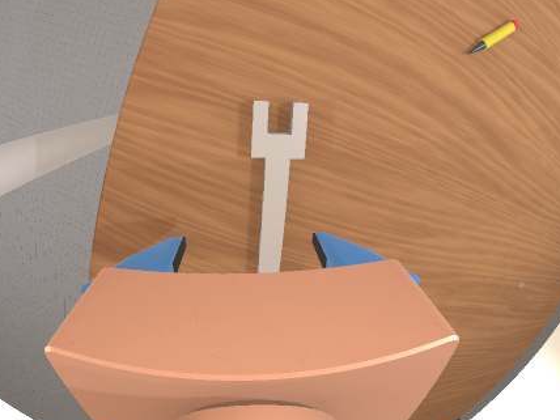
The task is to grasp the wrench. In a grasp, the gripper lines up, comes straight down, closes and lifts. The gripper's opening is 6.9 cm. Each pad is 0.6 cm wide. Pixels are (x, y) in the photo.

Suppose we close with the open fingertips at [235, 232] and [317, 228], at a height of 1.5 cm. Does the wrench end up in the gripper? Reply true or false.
false
